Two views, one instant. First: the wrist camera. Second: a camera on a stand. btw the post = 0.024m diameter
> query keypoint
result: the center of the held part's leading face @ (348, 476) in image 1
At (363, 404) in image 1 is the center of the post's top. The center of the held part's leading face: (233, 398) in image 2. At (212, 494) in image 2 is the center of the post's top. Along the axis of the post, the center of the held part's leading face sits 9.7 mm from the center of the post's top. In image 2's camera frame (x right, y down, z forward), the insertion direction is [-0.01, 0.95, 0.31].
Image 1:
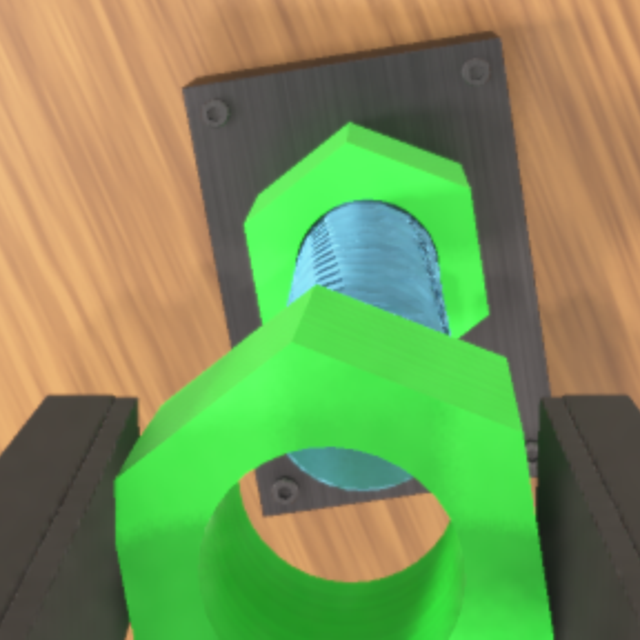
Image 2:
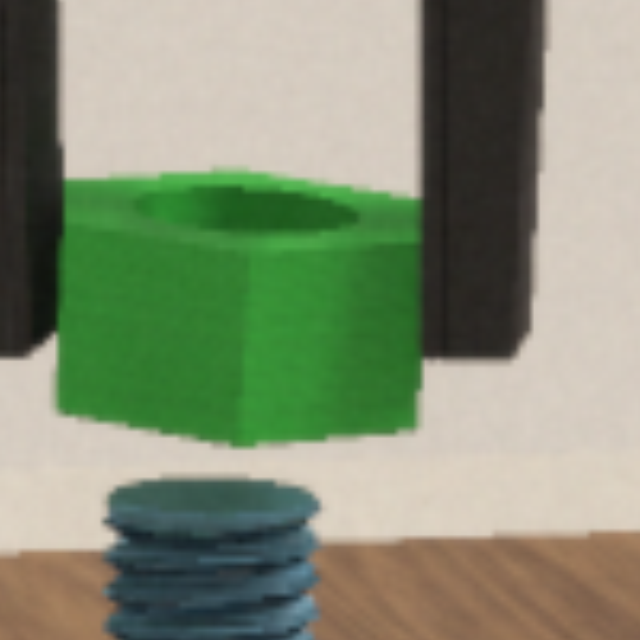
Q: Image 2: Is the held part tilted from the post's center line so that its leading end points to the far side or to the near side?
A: Far side
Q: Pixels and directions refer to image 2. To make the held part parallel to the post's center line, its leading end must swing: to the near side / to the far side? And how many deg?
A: Near side, 4°
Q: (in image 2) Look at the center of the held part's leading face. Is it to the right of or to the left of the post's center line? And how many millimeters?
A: Right, 2.1 mm
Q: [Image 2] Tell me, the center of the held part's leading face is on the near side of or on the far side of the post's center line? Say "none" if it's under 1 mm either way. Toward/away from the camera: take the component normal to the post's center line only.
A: Far side
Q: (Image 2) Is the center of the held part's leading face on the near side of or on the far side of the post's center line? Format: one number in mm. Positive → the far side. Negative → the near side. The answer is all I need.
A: 3.8
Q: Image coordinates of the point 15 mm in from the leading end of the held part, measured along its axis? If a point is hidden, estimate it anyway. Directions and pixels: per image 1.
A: (336, 546)
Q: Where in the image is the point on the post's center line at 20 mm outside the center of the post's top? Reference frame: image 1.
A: (360, 490)
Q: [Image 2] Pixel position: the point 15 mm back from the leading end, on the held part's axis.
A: (242, 260)
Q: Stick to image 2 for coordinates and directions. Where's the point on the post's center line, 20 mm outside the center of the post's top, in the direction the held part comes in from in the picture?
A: (216, 308)
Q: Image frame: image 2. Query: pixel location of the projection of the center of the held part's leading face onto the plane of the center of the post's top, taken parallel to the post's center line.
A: (231, 488)
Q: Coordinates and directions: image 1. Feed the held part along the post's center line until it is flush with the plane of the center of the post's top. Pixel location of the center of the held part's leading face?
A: (350, 436)
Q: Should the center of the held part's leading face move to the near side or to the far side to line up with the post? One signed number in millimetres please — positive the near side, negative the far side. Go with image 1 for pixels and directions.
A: 4.1
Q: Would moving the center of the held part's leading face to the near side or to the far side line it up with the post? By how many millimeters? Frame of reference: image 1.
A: Near side, 4.1 mm
